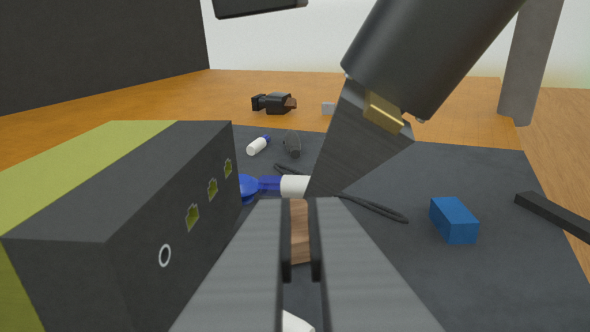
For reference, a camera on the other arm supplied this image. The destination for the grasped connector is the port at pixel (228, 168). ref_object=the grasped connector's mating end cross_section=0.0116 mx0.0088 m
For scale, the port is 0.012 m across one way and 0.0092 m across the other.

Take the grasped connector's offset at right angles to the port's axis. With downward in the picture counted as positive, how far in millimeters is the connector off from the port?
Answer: +10.0 mm
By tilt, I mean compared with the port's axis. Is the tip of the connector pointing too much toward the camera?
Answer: No
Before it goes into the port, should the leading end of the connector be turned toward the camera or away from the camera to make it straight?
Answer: toward
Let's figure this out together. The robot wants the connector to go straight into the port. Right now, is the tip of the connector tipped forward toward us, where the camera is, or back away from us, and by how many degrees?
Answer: Back away from us, 7 degrees.
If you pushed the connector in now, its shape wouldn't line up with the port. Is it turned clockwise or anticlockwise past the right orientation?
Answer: It's turned anticlockwise past it.
